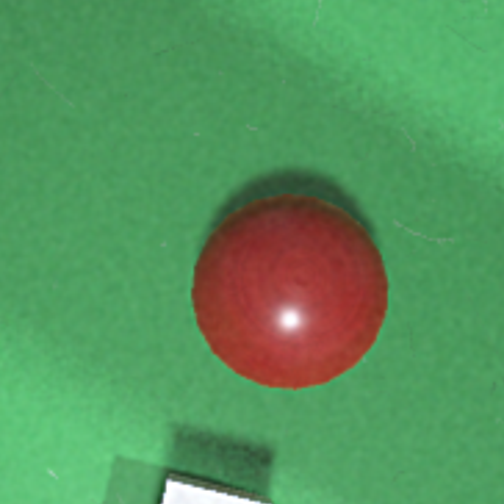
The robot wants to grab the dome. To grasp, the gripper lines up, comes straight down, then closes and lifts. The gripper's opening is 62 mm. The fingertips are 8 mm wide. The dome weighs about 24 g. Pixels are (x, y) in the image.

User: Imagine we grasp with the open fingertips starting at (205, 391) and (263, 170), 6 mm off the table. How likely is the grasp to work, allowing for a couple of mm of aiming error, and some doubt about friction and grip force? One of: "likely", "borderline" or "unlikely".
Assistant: borderline
